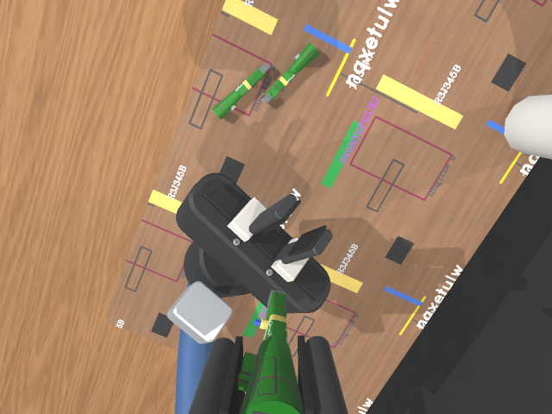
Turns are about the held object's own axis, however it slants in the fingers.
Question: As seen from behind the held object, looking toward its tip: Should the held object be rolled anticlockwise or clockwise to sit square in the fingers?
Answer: Anticlockwise
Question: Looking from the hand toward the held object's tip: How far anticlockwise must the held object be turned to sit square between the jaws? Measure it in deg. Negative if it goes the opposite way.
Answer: 17
